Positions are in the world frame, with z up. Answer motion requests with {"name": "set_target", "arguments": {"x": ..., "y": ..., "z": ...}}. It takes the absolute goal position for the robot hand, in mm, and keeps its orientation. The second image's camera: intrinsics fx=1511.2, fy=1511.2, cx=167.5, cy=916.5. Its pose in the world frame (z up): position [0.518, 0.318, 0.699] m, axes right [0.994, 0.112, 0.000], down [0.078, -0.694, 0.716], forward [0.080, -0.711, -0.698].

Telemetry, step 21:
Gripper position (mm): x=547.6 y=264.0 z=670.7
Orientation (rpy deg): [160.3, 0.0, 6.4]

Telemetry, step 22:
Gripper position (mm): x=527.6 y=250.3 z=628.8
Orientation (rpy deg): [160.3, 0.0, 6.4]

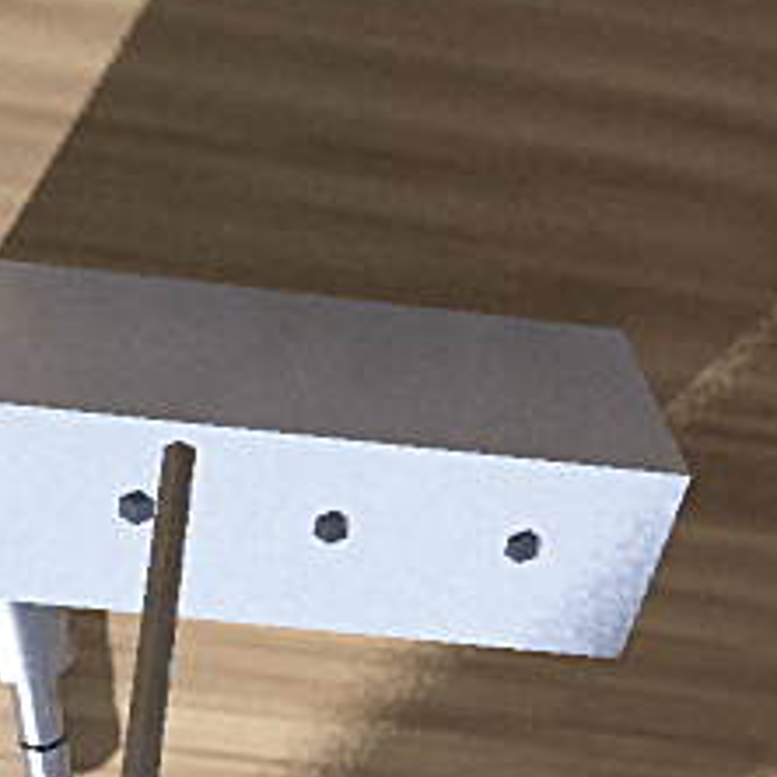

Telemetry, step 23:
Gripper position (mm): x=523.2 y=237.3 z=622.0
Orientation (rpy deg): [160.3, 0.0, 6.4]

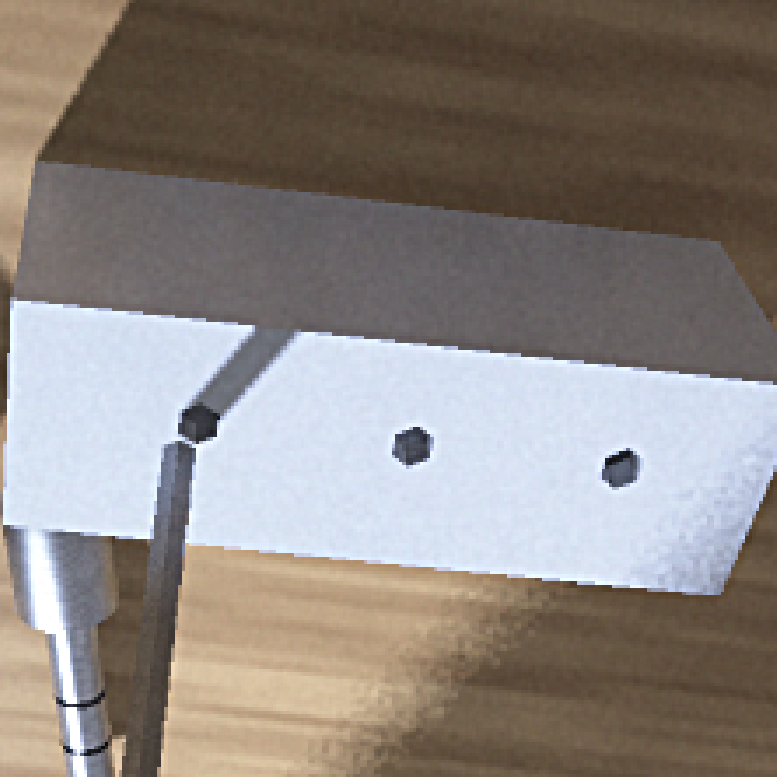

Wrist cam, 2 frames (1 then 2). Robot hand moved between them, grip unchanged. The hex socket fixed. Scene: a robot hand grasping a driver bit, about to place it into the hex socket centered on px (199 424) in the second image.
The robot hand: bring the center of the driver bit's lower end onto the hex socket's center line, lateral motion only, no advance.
{"name": "set_target", "arguments": {"x": 524.7, "y": 239.3, "z": 622.0}}
